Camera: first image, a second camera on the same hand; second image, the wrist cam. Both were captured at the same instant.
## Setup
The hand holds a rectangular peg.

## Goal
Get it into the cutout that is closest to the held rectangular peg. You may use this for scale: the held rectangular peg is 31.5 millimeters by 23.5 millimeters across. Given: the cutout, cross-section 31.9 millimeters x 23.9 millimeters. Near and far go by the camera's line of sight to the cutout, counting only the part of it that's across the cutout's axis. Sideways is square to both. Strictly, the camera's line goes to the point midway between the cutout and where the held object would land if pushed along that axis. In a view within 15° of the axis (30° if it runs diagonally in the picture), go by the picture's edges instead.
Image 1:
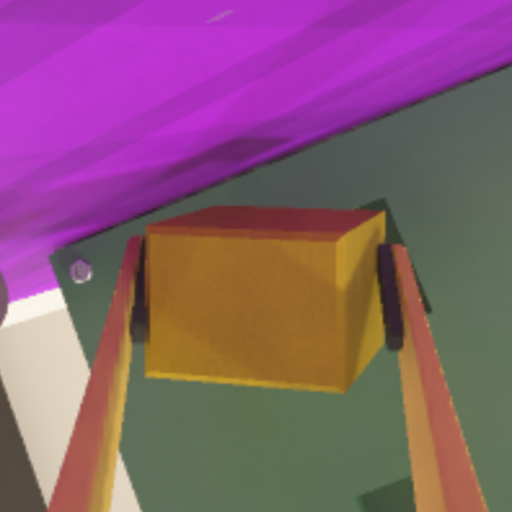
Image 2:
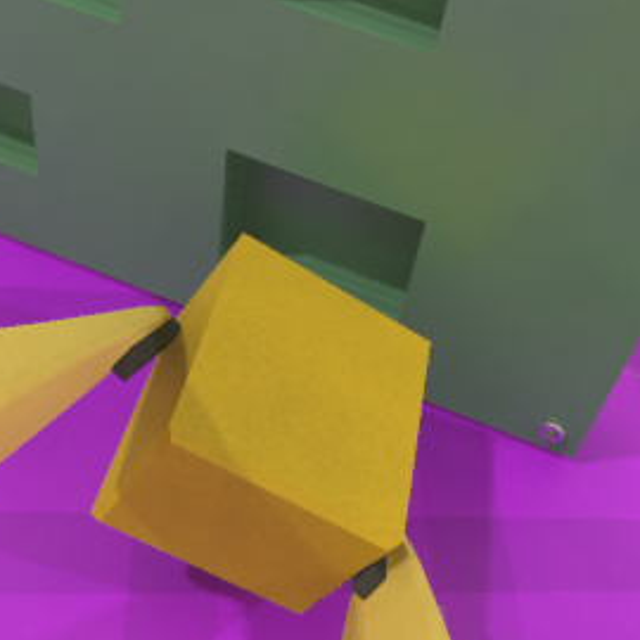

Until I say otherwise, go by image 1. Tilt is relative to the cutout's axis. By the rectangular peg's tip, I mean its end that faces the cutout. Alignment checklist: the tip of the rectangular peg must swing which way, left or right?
left

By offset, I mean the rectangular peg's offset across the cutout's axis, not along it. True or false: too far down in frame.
False

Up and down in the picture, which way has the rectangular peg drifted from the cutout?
Up

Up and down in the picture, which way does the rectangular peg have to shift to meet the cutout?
Down

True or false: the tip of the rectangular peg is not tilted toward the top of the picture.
False

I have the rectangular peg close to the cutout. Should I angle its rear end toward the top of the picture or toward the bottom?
Top

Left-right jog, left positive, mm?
-5.1 mm

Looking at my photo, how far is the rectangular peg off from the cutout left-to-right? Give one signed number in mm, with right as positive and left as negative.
-5.1 mm

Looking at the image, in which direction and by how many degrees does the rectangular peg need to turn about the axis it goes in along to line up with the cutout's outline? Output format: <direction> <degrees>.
counterclockwise 23
